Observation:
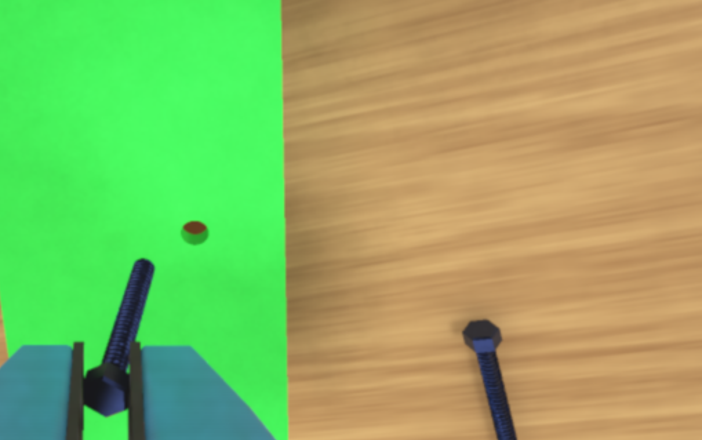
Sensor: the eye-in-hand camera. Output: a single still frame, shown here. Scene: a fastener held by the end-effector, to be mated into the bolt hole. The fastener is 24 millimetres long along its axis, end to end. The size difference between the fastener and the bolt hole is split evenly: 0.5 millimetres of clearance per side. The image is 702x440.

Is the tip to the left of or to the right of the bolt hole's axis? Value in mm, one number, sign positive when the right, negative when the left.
-6
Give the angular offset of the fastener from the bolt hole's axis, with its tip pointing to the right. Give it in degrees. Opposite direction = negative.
6.8
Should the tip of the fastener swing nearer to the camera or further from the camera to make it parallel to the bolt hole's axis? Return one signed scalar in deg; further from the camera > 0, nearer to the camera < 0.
1.4
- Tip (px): (144, 267)
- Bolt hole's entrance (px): (194, 232)
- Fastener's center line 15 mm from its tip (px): (121, 343)
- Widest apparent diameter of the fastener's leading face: 23 px
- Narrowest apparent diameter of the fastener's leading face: 19 px
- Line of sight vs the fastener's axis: 35.5°
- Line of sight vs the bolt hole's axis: 30.8°
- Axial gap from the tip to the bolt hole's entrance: 9 mm
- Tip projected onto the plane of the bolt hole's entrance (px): (147, 231)
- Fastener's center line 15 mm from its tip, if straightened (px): (136, 342)
